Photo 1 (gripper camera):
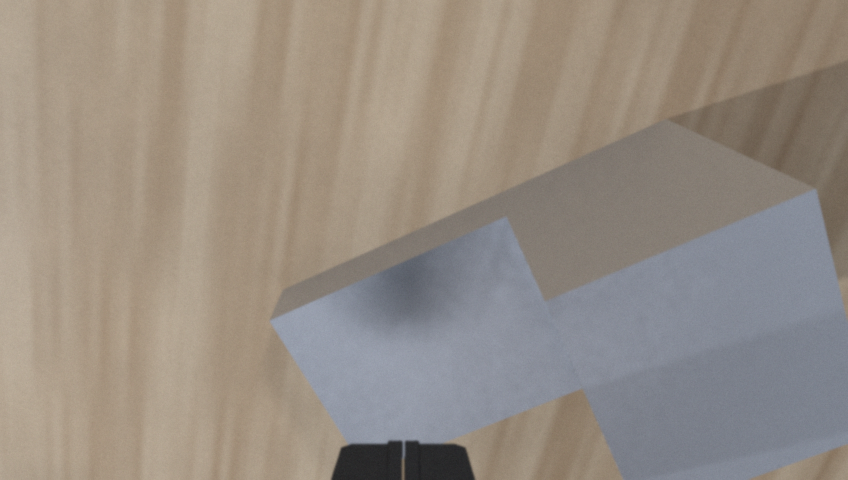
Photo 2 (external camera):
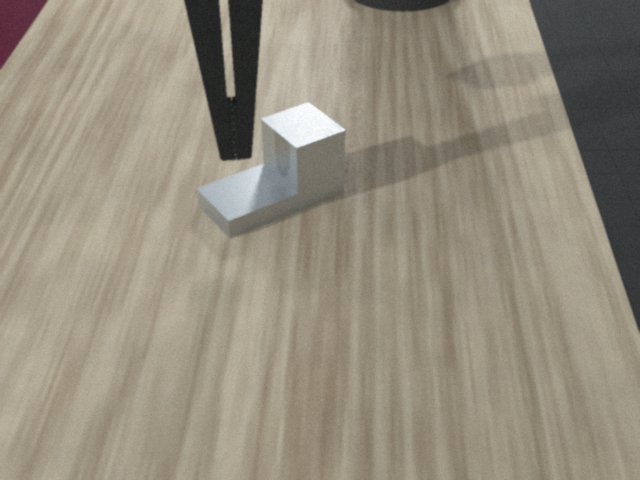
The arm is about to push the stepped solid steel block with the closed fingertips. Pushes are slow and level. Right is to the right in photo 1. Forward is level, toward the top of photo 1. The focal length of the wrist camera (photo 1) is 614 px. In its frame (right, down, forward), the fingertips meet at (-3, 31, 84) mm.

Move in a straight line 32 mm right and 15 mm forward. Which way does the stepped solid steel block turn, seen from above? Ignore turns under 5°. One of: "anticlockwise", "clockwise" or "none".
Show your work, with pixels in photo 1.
The push goes from (403, 464) to (649, 369).
In photo 1, it goes mostly right.
The center of mass is at (582, 308). Projected to the push's height, it's at (621, 379).
The push's line passes through the center of mass.
Pushing right, through the center of mass, slides it with almost no turn.
Answer: none
